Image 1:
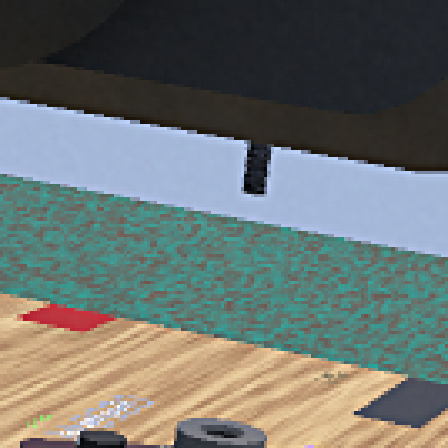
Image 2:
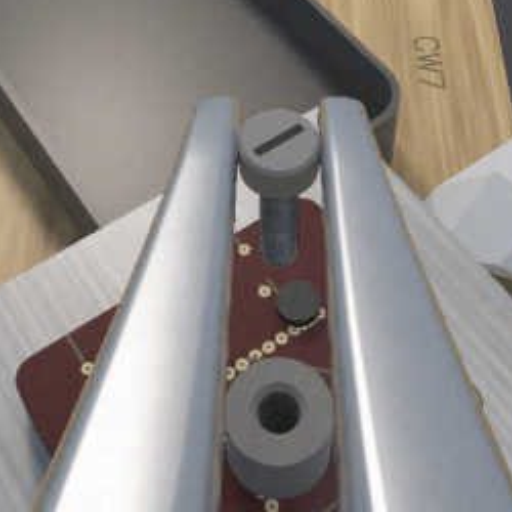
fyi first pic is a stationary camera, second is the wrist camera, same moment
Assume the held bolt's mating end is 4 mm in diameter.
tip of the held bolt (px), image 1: [253, 192]
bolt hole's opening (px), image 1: [221, 430]
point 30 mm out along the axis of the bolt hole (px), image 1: [245, 242]
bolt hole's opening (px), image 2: [278, 409]
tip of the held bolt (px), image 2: [279, 251]
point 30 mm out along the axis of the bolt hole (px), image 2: [278, 293]
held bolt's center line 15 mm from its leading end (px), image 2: [279, 166]
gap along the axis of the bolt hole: 37.6 mm
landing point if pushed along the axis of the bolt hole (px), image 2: [279, 404]
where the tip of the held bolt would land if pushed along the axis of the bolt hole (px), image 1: [223, 429]

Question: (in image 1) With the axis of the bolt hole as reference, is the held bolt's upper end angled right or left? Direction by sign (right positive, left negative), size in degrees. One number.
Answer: 0.0

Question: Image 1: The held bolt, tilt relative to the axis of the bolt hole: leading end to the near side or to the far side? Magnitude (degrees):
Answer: 0.0°

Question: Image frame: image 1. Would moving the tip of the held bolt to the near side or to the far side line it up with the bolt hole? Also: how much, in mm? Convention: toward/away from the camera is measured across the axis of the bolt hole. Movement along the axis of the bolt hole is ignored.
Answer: near side, 0.6 mm

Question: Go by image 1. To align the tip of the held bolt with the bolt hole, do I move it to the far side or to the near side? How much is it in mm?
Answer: near side, 0.6 mm
